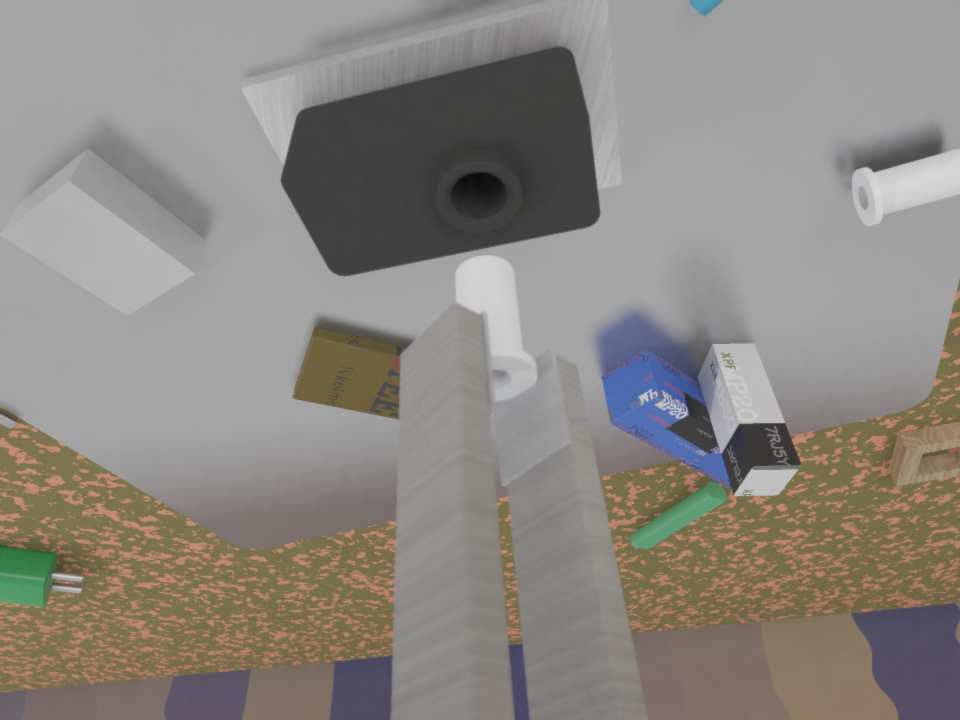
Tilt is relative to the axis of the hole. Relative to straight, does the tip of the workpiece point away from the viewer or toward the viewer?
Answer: toward
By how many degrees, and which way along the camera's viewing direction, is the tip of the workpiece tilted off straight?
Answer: 6° toward the camera
